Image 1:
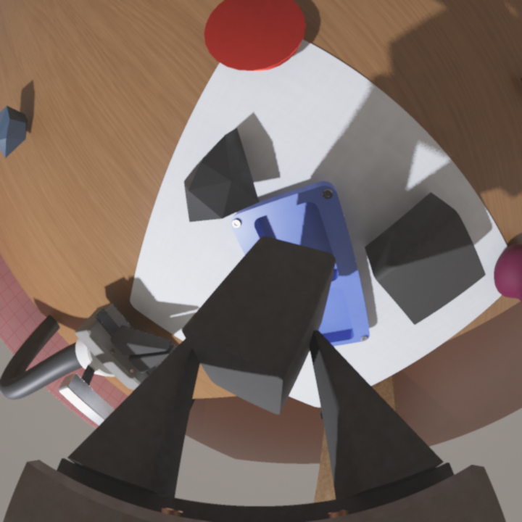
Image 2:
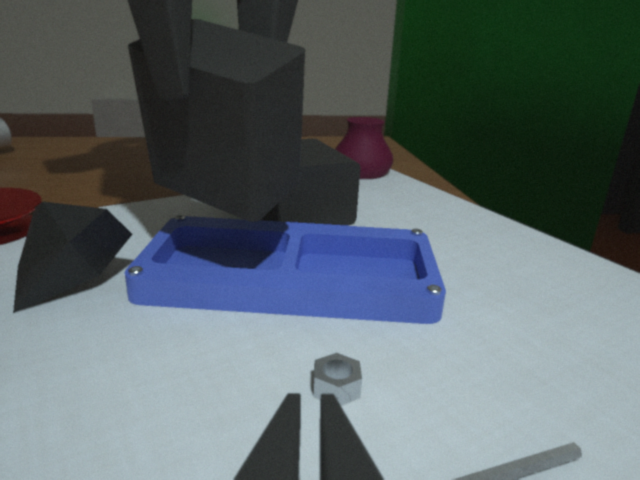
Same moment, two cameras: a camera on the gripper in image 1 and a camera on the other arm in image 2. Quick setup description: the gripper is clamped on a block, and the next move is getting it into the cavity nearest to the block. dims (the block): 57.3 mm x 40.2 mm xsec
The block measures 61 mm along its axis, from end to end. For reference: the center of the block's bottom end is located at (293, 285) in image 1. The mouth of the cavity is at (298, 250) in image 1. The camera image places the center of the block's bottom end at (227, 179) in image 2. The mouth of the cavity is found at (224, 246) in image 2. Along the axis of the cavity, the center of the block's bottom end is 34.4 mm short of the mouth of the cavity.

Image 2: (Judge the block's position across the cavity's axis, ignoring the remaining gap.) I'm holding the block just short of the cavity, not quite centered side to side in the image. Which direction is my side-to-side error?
Rightward.
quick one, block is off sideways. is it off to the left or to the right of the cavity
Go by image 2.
to the right
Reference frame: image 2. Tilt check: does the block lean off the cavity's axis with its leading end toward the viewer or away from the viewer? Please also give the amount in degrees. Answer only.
17° away
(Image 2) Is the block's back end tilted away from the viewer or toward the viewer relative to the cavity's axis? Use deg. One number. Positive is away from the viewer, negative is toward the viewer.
-17
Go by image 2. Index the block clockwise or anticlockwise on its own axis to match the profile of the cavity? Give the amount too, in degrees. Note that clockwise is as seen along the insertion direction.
24° anticlockwise
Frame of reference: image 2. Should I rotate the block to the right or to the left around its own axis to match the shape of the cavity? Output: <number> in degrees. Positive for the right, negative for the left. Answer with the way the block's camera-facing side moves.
24
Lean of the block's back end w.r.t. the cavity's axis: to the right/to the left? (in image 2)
left
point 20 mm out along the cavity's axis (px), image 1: (295, 267)
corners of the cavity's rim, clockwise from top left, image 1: (251, 220), (315, 199), (340, 279), (283, 291)
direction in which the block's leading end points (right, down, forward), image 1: [0.46, -0.59, 0.66]
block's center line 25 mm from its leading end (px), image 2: (224, 131)
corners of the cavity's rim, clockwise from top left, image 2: (177, 225), (291, 232), (280, 270), (147, 262)
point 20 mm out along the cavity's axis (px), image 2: (223, 208)
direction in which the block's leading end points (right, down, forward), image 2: [-0.06, 0.75, 0.66]
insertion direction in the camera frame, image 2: [-0.04, 0.91, 0.41]
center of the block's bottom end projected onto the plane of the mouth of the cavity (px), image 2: (230, 246)
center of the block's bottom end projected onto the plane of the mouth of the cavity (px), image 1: (299, 254)
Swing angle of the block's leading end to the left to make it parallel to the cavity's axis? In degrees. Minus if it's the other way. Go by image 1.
14
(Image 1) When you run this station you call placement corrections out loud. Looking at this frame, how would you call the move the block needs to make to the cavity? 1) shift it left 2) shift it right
1
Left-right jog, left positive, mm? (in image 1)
1.0 mm
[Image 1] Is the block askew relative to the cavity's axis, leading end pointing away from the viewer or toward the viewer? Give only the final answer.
toward
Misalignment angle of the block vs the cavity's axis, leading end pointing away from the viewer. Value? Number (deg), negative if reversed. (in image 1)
-10
